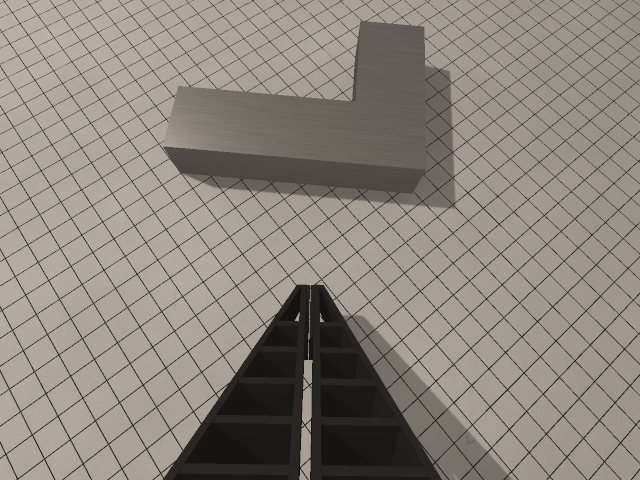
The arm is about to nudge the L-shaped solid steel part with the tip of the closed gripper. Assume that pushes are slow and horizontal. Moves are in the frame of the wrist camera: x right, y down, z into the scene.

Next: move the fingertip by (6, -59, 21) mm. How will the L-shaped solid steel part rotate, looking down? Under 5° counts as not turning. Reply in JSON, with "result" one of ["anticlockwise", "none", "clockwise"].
{"result": "none"}

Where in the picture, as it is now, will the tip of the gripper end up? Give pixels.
(326, 131)

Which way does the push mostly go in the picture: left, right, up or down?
up
